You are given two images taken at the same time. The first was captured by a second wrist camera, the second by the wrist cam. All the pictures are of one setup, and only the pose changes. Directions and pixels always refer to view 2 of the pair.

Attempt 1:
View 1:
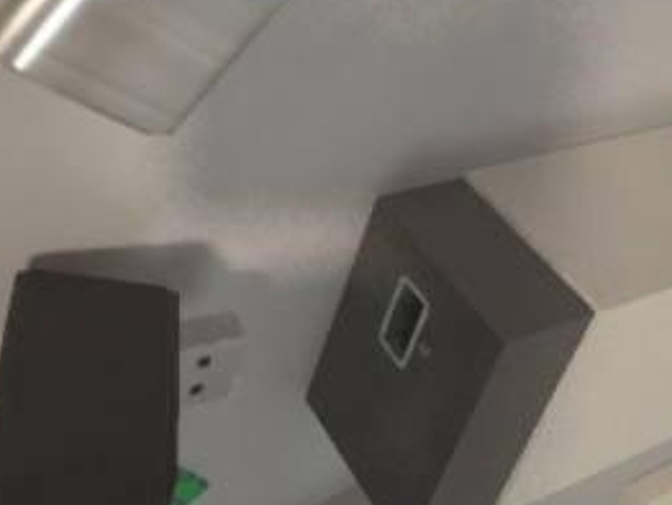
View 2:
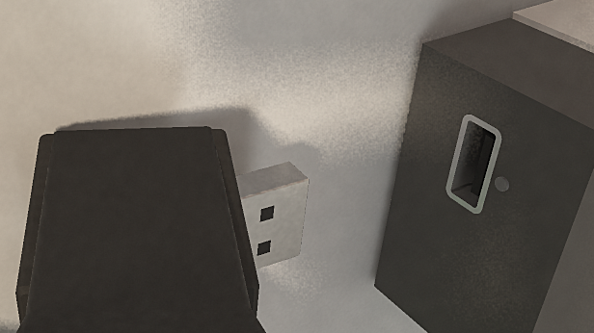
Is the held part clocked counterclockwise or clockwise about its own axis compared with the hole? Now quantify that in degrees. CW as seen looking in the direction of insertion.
0°

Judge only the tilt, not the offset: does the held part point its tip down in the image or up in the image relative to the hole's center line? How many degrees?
Down, 3°

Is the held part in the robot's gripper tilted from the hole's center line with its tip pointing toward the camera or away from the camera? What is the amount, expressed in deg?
Toward, 3°

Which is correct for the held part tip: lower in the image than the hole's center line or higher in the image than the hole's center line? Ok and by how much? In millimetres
Higher, 2.8 mm

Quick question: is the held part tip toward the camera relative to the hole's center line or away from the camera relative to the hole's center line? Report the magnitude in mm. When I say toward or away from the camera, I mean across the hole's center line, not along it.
Toward, 0.9 mm

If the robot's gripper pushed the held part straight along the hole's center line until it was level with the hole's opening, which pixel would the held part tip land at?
(468, 144)

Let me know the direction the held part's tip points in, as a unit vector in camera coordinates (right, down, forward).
[0.92, -0.24, 0.32]

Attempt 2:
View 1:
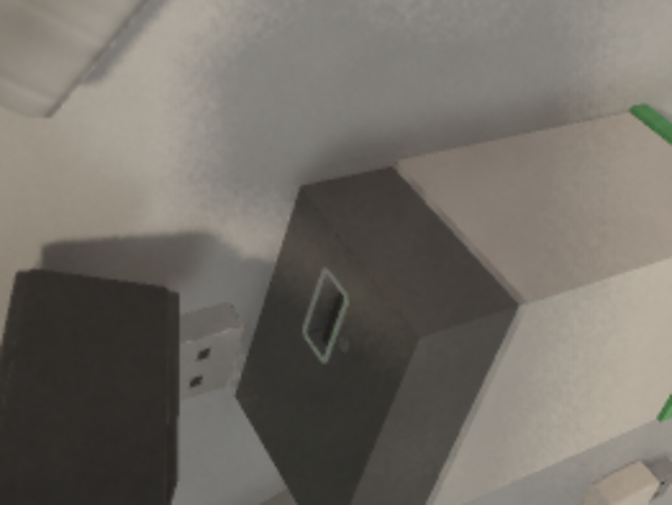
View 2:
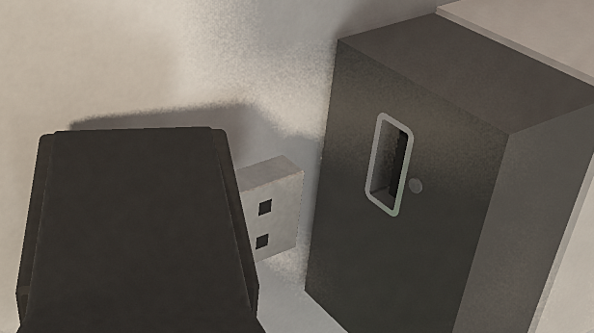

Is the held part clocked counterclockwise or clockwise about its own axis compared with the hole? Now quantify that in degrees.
0°

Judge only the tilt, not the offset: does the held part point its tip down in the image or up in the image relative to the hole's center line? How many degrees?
0°

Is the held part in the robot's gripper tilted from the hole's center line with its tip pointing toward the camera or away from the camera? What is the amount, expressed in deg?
0°

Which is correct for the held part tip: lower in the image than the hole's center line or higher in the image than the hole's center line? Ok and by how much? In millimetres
0.0 mm

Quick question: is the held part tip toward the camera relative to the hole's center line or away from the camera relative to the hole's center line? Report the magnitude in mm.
0.0 mm

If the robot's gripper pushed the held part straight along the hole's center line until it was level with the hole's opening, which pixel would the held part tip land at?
(388, 165)

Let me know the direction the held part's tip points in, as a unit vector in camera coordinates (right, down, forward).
[0.88, -0.28, 0.38]

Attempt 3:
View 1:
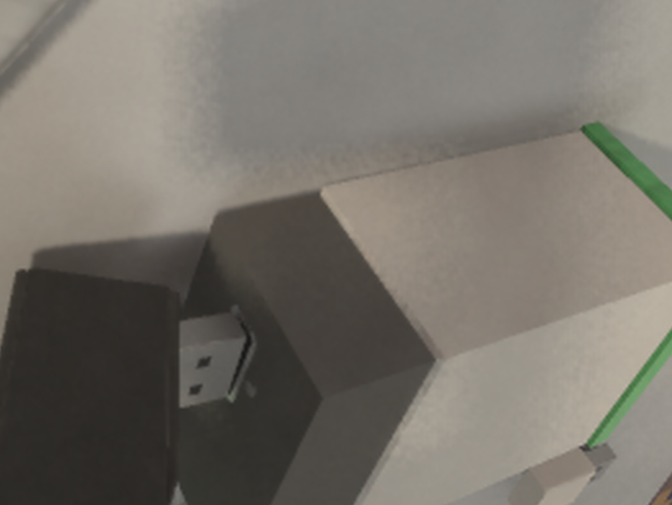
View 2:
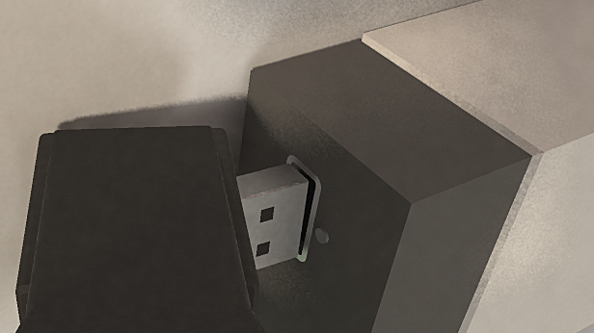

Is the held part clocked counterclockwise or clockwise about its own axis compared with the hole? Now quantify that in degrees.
Counterclockwise, 5°

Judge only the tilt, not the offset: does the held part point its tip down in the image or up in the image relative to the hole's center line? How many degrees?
Down, 4°

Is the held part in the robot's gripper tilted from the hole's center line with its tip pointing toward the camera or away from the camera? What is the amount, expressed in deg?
Toward, 1°

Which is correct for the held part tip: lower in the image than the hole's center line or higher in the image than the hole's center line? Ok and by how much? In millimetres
0.0 mm

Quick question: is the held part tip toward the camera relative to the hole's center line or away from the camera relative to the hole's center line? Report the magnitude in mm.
0.0 mm

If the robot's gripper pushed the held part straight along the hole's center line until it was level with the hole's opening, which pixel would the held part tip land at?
(296, 209)

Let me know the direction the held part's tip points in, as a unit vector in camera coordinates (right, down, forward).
[0.91, -0.23, 0.35]

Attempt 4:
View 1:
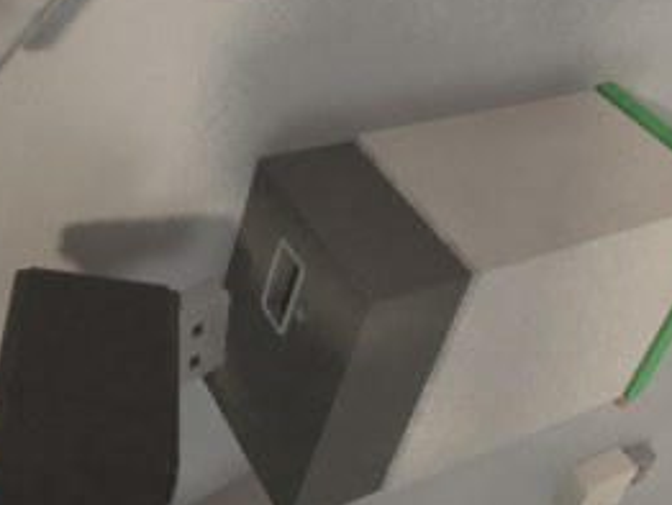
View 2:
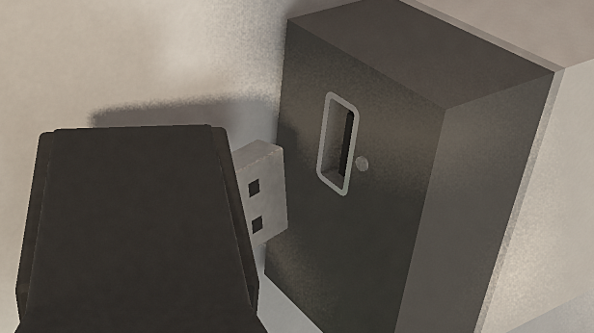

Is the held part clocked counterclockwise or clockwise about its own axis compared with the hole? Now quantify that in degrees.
Counterclockwise, 10°

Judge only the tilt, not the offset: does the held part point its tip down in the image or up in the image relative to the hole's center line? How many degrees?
Up, 8°

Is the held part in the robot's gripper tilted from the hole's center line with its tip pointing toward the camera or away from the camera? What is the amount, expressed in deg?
Away, 8°

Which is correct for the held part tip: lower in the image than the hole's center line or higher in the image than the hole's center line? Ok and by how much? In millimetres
Lower, 2.2 mm

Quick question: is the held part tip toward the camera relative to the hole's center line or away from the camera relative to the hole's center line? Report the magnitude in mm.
Away, 0.5 mm

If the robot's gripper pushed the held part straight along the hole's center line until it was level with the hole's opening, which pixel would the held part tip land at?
(340, 160)

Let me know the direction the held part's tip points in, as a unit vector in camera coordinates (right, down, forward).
[0.78, -0.38, 0.50]

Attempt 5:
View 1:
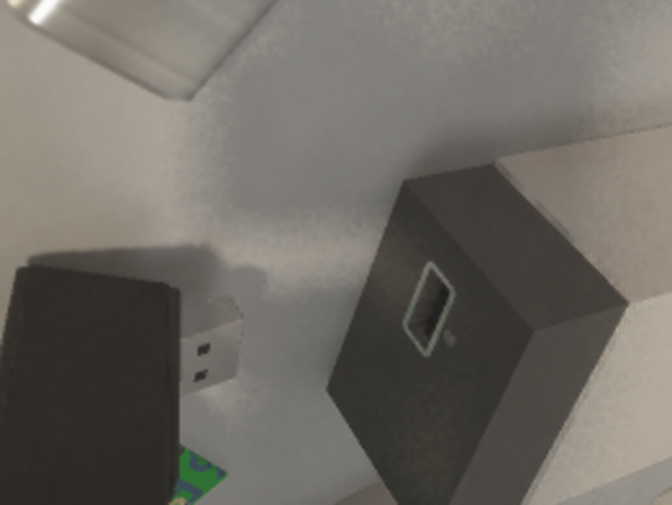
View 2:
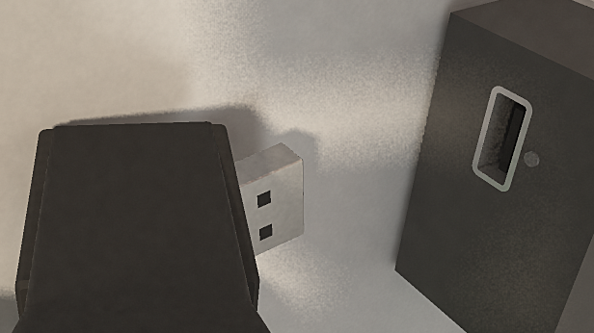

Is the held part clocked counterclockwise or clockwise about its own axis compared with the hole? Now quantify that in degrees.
0°

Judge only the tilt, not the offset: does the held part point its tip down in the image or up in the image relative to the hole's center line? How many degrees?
Up, 5°

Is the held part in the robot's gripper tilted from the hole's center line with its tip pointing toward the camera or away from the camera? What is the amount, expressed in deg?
Toward, 6°

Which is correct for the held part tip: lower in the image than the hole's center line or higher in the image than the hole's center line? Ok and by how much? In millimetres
Higher, 2.4 mm

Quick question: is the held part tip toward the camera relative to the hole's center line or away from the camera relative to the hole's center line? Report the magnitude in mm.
Away, 2.9 mm

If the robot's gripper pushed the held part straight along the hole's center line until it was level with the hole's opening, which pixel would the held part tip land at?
(478, 127)

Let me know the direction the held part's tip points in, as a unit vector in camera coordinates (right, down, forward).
[0.89, -0.37, 0.27]
